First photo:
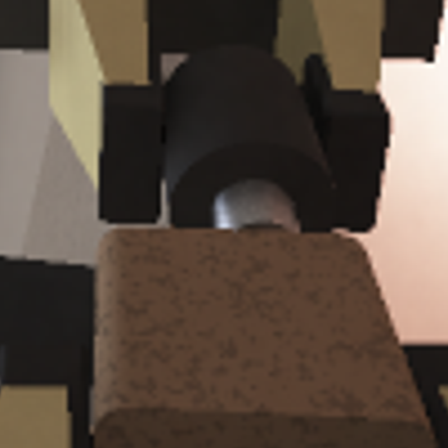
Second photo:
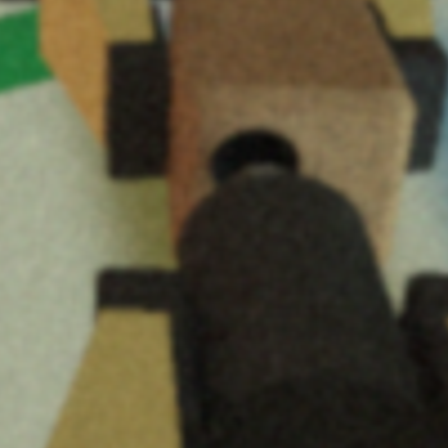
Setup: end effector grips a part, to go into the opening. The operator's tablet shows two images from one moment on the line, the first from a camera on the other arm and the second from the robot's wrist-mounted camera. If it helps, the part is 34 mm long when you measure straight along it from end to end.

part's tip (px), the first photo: (261, 254)
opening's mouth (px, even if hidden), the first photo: (269, 290)
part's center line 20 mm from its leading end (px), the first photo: (241, 159)
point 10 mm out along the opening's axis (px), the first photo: (257, 234)
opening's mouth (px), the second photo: (254, 165)
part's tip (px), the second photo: (261, 199)
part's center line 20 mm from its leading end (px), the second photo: (289, 334)
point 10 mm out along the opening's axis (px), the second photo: (266, 221)
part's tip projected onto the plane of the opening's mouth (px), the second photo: (254, 165)
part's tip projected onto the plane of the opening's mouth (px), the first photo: (269, 290)
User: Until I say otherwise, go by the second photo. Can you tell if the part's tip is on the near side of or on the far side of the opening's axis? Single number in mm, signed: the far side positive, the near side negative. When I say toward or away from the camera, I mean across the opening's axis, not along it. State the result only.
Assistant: 0
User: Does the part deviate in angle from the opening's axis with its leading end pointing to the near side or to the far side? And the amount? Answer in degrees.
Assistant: 0°
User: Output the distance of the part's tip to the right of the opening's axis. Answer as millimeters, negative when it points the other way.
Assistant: 0
